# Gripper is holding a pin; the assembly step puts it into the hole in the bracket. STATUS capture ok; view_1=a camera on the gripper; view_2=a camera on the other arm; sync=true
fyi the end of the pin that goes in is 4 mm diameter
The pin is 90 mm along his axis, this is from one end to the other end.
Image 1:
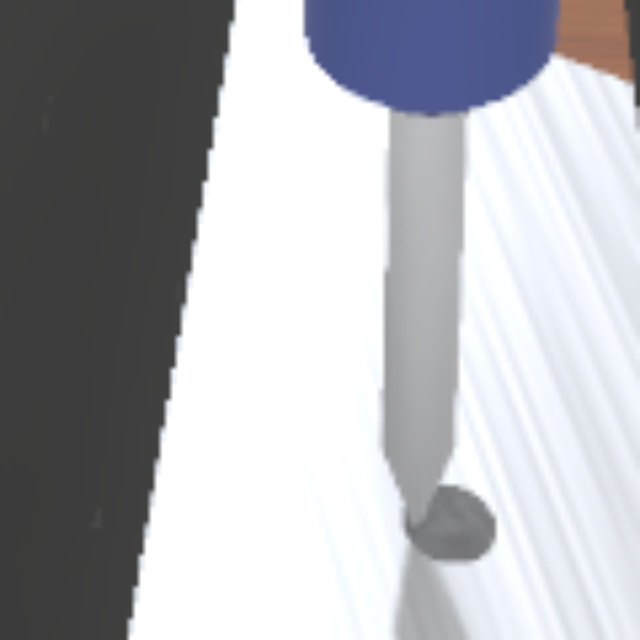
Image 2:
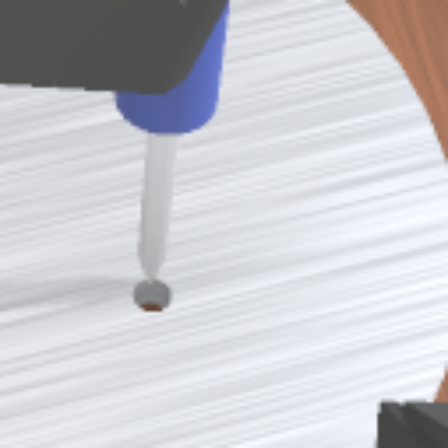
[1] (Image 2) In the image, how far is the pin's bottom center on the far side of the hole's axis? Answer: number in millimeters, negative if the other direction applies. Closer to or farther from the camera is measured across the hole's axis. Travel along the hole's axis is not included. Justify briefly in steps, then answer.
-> Image 2: bottom at [149, 282], hole at [152, 295]
Image 1: bottom at [416, 521], hole at [449, 523]
Let g be the gap along the axis, d the offset away from image 2's camera, and s the offset to the right in image 2
s ≈ -0.5 mm
In image 2 it looks 1.7 mm out along the axis: 0.5 g + 0.87 d = 1.7
In image 1 it looks -0.4 mm out along the axis: 0.67 g - 0.09 d + 0.74 s = -0.4
Solving: g = 0.2 mm, d = 1.8 mm
Answer: 1.8
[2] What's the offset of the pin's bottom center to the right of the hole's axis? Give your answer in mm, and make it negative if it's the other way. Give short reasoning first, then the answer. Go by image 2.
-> Bottom at [149, 282], hole at [152, 295]
Gap along the axis ≈ 0.2 mm
Pushed straight in, it lands at [149, 283]
Its miss has a component of 4.0 px to the left
Scale that way ≈ 7.36 px/mm
Offset = 4.0 / 7.36 = 0.5 mm
Answer: -0.5
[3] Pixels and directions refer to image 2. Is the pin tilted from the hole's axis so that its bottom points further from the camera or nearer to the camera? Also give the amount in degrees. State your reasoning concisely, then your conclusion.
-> Bottom at [149, 282]
30 mm back along its center line: [163, 125]
If it were straight, that would be at [163, 158]
The difference has a component of 34.8 px further from the camera
At about 6.72 px/mm, that's 34.8 / 6.72 = 5.2 mm
Its top leans asin(5.2 / 30) = 10° that way, so its bottom points nearer to the camera
Answer: nearer, 10 degrees
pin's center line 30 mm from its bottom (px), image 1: [428, 97]
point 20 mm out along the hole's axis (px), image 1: [526, 258]
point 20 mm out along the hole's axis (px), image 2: [161, 216]
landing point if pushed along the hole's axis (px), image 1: [415, 523]
